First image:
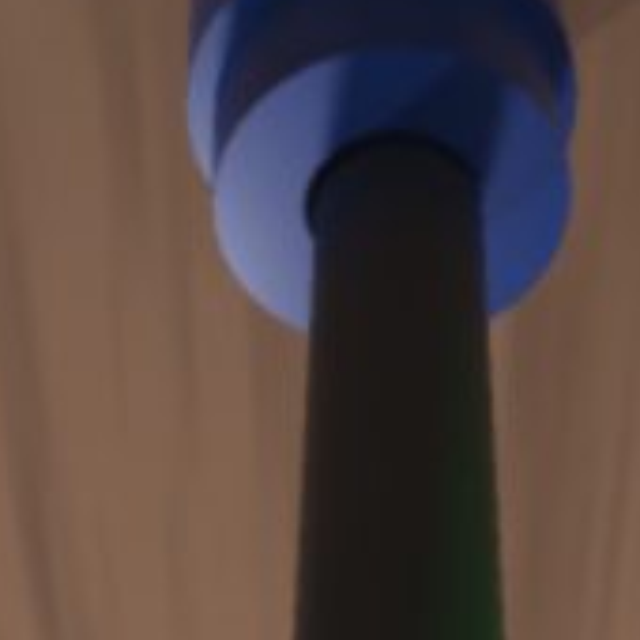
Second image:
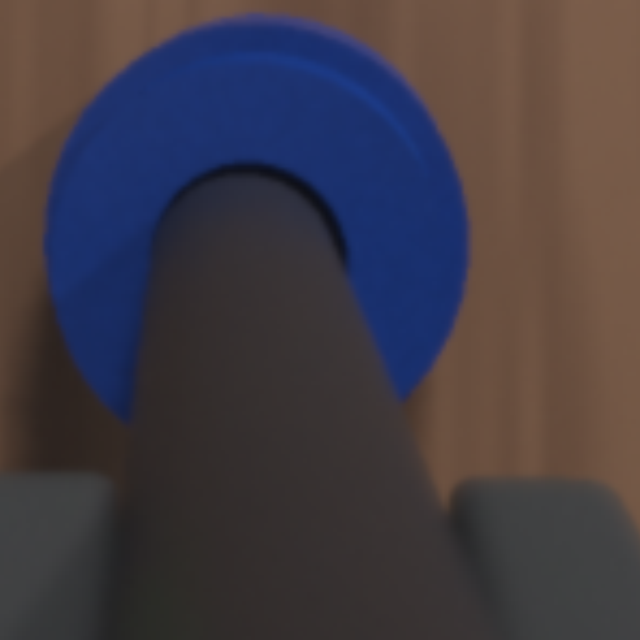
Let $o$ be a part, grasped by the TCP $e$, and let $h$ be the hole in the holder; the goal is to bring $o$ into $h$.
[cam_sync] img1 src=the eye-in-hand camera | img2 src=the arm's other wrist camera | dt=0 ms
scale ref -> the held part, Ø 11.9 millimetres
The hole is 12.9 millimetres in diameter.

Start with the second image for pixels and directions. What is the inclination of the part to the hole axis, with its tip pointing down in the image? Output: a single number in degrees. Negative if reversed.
-0.6
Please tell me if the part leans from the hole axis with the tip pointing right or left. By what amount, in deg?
left, 3.5 degrees
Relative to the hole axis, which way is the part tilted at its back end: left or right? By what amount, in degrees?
right, 3.5 degrees
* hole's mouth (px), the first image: x=393, y=206
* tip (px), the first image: x=399, y=218
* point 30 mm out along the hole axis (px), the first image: x=422, y=493
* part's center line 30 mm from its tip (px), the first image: x=399, y=507
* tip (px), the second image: x=242, y=269
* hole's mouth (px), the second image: x=248, y=264
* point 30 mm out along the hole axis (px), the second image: x=226, y=346
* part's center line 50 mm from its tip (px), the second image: x=268, y=452
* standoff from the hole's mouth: 1.6 mm
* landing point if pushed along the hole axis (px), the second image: x=243, y=265
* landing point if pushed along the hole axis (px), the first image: x=397, y=205
